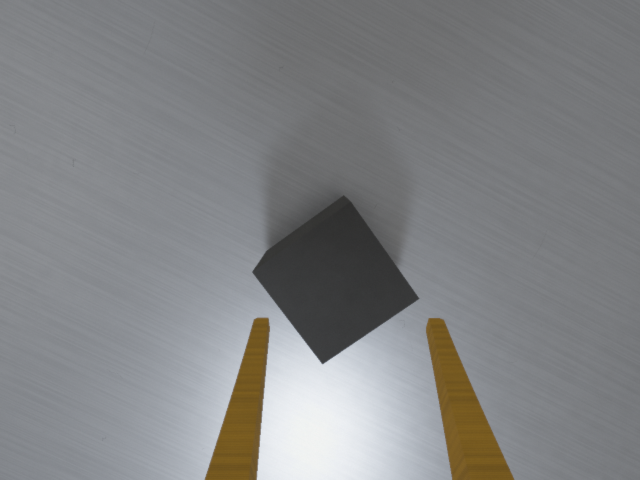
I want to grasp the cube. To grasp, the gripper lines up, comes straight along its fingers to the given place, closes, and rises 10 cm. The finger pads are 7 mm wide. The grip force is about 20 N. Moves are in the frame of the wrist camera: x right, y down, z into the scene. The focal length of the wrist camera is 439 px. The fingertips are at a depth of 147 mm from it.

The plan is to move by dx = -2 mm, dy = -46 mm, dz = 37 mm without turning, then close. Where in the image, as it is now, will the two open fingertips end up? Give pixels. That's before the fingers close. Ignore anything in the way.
(274, 196) and (400, 197)

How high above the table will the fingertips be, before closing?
42 mm

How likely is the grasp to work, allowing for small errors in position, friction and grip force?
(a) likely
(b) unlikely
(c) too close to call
b

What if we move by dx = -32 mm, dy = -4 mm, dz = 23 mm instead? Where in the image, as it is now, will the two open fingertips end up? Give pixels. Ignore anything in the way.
(194, 300) and (331, 300)

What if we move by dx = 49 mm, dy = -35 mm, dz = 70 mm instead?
(384, 224) and (491, 224)

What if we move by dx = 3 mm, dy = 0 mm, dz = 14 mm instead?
(281, 315) and (425, 316)

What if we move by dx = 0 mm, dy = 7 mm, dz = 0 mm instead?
(269, 342) and (427, 343)

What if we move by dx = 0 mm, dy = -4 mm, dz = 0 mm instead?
(269, 311) and (427, 312)

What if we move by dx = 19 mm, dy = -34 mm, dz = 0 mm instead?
(327, 222) and (485, 223)

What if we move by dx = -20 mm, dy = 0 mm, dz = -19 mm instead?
(193, 334) and (375, 335)
